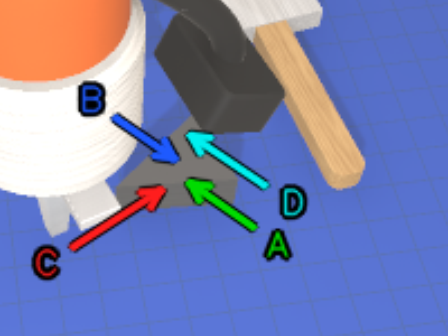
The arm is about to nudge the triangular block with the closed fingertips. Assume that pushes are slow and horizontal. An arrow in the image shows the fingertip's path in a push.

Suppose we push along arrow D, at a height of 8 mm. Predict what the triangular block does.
It slides, and turns counterclockwise by about 15° (seen from above).
